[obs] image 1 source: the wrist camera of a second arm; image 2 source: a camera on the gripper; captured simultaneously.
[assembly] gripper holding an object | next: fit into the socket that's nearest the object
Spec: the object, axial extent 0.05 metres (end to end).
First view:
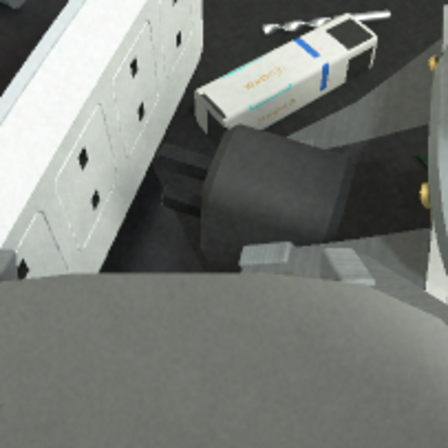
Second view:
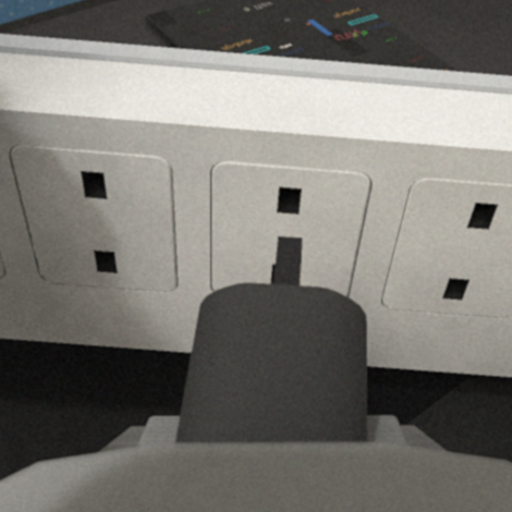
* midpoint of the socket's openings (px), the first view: [89, 180]
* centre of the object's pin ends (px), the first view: [162, 175]
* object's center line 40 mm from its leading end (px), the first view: [299, 219]
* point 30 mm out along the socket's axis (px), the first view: [182, 205]
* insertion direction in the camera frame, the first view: [-0.94, -0.22, 0.27]
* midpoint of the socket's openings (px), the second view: [285, 240]
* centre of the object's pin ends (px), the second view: [289, 288]
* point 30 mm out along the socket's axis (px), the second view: [278, 352]
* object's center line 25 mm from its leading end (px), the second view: [278, 412]
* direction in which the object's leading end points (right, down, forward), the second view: [0.08, -0.78, 0.62]
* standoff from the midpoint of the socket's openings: 24.4 mm
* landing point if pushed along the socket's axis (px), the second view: [293, 199]
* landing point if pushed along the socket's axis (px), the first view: [84, 155]
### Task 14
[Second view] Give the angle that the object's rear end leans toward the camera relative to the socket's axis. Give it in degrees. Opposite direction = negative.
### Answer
-4.1
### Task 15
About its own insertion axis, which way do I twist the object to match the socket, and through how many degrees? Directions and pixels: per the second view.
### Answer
Clockwise, through 3.6 degrees.
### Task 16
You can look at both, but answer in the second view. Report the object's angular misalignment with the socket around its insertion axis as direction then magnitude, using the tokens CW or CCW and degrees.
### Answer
CCW 3.6
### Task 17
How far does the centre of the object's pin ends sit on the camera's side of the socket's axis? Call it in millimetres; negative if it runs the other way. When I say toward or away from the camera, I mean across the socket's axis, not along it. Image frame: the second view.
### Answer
11.4
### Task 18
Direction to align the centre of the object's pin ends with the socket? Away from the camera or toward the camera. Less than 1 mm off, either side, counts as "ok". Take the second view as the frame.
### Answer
away
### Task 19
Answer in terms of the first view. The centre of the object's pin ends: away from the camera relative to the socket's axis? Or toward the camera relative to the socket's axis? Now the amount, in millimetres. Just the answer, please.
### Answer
toward, 9.2 mm
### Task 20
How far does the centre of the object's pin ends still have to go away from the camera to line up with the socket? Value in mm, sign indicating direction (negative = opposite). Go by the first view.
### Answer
9.2
